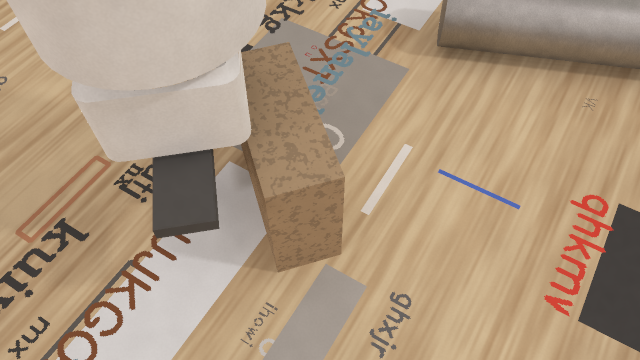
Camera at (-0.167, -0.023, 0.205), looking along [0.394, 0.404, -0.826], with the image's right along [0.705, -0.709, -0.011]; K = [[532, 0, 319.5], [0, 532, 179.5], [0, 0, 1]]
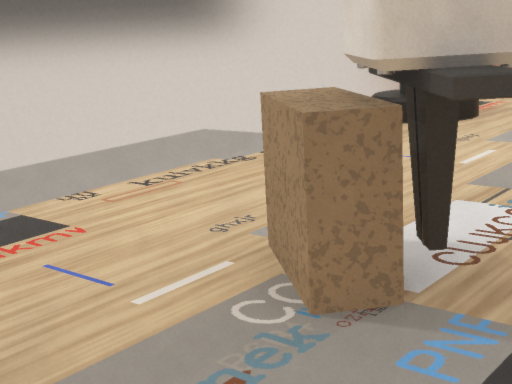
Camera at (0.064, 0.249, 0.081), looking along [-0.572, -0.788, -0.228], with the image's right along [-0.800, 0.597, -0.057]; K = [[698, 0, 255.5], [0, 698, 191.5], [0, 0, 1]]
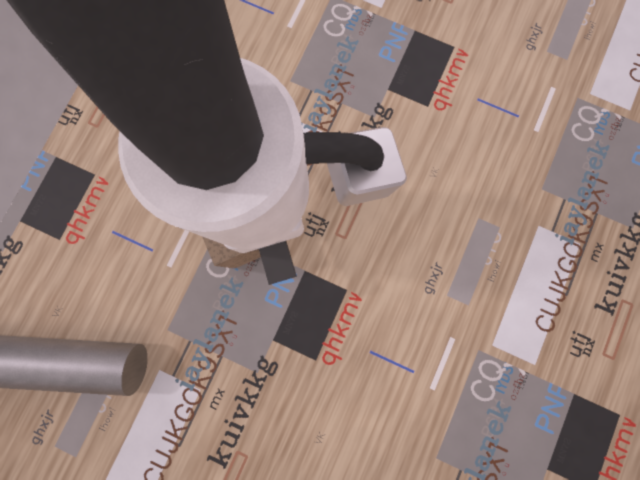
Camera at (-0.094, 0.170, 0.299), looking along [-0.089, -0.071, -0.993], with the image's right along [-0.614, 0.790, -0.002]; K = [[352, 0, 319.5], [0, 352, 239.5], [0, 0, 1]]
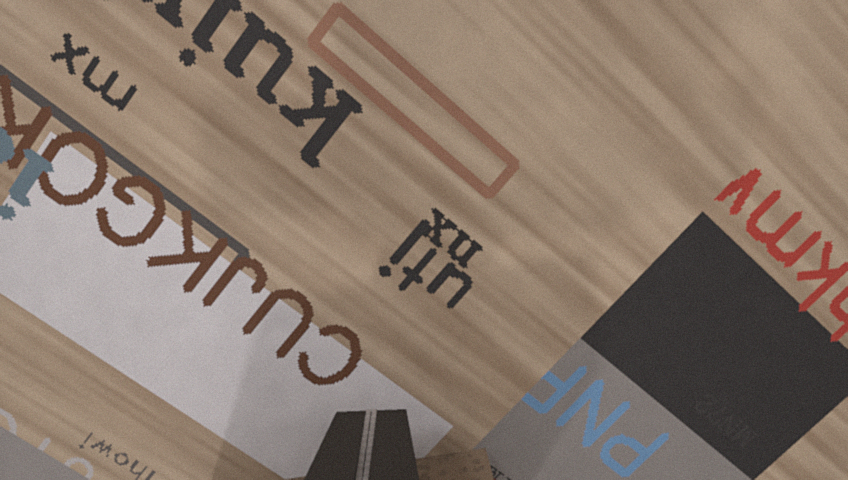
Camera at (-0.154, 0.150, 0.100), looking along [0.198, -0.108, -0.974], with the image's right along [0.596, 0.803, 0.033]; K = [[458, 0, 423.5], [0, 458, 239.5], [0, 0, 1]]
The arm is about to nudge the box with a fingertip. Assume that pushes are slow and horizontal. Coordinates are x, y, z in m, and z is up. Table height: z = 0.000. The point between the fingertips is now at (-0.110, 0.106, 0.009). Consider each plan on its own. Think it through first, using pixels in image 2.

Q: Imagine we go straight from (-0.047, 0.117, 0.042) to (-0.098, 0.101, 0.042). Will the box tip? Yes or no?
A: Center of mass: (324, 186)
Path: (302, 184) to (393, 148)
The push is 0.042 m up, and the edge of the base is 0.029 m past the center of mass.
Tipping takes table friction over about 0.7, and most tables have less.
Answer: No

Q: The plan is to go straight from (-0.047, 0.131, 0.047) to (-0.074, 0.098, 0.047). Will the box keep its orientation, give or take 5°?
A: Center of mass: (324, 186)
Path: (342, 169) to (328, 140)
Looking along the push, its line passes 0.001 m right of the center of mass.
That leaves almost no lever to turn it.
Answer: Yes.
